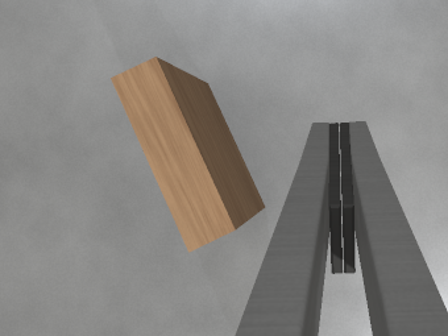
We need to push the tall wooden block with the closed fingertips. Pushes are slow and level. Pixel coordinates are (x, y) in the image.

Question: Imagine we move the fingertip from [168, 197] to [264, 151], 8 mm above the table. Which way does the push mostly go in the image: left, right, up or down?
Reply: right

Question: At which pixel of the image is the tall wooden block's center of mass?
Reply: [200, 152]

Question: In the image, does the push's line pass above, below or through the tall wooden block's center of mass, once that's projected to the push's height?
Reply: Below it

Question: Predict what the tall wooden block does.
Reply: It slides, and turns counterclockwise by about 55° (seen from above).
